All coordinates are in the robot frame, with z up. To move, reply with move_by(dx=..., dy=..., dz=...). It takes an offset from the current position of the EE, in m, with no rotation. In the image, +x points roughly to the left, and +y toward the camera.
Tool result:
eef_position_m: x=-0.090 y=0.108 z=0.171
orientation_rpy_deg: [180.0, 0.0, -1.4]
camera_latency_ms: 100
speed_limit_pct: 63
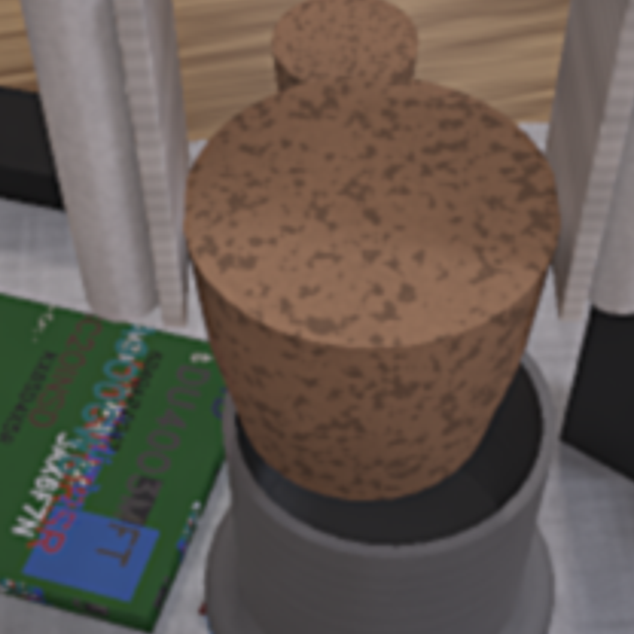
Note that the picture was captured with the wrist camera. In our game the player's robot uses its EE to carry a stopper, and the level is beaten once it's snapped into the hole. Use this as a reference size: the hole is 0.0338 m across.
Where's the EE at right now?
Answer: x=-0.090 y=0.108 z=0.171

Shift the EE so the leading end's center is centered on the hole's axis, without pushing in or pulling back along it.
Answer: move_by(dx=-0.003, dy=0.002, dz=0.000)
